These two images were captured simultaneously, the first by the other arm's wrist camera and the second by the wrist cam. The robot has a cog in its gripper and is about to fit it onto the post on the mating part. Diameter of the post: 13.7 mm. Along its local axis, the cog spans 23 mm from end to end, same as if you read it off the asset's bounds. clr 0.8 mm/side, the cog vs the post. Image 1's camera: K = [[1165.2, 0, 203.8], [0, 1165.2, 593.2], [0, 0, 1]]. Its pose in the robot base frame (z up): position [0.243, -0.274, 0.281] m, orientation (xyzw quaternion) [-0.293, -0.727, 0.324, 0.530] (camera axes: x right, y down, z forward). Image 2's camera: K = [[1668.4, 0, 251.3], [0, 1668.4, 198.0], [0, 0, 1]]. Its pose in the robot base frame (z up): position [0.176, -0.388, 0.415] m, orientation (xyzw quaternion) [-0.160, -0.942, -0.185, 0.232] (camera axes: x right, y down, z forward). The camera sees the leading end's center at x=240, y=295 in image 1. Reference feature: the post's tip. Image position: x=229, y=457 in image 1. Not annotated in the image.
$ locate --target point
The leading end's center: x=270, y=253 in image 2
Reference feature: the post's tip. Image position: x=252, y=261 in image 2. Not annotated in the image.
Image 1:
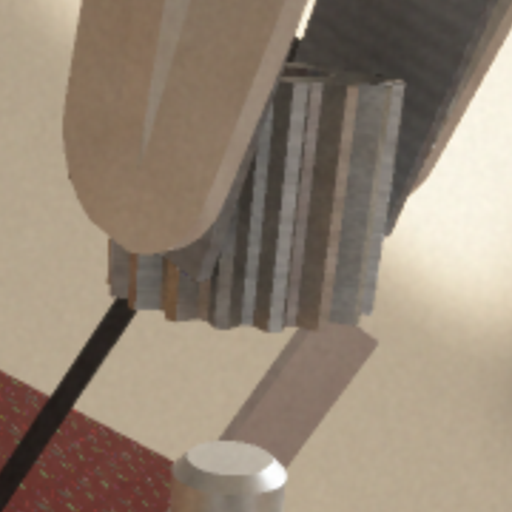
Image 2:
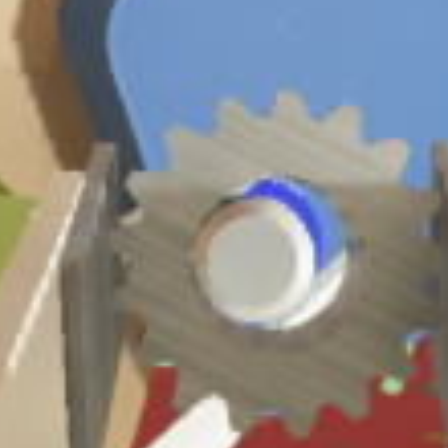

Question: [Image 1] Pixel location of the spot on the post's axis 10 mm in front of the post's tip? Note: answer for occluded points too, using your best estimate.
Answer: x=235, y=376

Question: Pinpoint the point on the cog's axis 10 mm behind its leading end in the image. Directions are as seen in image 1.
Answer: x=248, y=203

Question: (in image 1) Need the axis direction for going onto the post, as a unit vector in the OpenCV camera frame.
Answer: [-0.05, 0.87, 0.50]

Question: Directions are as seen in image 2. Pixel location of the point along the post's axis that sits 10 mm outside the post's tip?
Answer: x=251, y=266

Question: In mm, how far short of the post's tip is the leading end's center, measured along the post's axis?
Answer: 18.7 mm

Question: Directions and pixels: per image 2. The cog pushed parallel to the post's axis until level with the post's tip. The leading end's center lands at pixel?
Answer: x=270, y=245

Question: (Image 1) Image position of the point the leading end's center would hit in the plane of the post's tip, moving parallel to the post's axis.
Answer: x=229, y=449

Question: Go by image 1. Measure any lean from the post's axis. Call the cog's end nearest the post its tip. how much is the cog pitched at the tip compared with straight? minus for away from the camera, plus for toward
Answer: +2°

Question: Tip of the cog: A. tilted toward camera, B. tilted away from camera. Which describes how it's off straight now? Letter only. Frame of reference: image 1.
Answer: A

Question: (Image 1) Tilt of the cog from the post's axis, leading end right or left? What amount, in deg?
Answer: left, 1°

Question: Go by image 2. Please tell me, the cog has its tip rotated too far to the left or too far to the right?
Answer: Too far to the left.

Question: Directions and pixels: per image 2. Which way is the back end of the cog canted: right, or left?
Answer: It's canted right.
